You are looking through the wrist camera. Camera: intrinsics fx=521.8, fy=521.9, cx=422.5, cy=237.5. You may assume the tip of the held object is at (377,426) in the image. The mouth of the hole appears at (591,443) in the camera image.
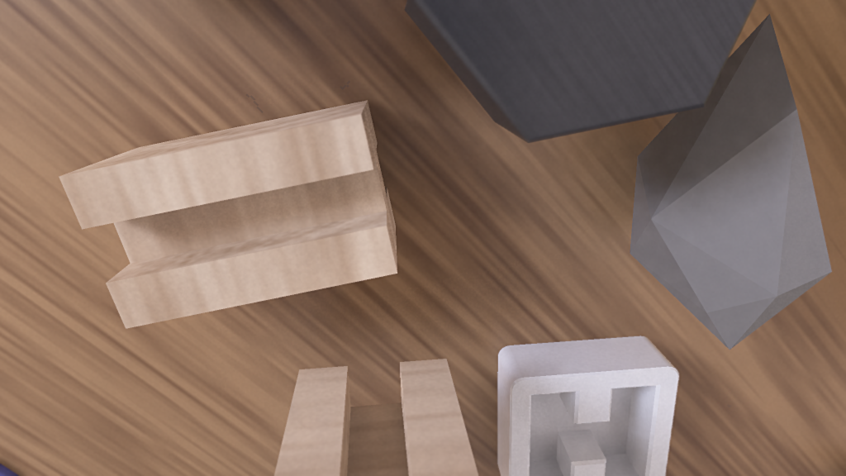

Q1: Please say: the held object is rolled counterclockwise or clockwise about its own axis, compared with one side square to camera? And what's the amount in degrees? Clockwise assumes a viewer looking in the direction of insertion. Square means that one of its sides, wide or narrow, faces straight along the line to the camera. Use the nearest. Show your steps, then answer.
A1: Across its tip, its midline runs from (306,432) to (447,420)
Square to the camera, that would run from (306,430) to (447,422)
So it's rolled about 2° counterclockwise
Answer: Counterclockwise, 2°
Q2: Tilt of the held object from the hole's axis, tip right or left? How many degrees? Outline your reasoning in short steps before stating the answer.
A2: Tip at (377,426)
10 mm back along its center line: (378,465)
If it were straight, that would be at (376,467)
The difference has a component of 2.7 px right
At about 6.15 px/mm, that's 2.7 / 6.15 = 0.4 mm
Its back end leans asin(0.4 / 10) = 2° that way, so its tip points left
Answer: Left, 2°
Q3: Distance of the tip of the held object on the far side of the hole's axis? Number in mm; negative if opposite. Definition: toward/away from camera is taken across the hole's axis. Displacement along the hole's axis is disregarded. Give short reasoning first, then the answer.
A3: Tip at (377,426), hole at (591,443)
Gap along the axis ≈ 11.6 mm
Pushed straight in, it lands at (378,387)
Its miss has a component of 108.8 px towards the camera
Scale that way ≈ 3.95 px/mm
Offset = 108.8 / 3.95 = 27.5 mm
Answer: -27.5
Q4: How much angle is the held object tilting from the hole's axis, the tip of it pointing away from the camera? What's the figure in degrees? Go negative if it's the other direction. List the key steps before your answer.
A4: Tip at (377,426)
10 mm back along its center line: (378,465)
If it were straight, that would be at (376,467)
The difference has a component of 1.2 px towards the camera
At about 5.04 px/mm, that's 1.2 / 5.04 = 0.2 mm
Its back end leans asin(0.2 / 10) = 1° that way, so its tip points away from the camera
Answer: 1
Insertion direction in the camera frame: [-0.06, -0.33, 0.94]
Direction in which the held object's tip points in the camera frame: [-0.10, -0.30, 0.95]
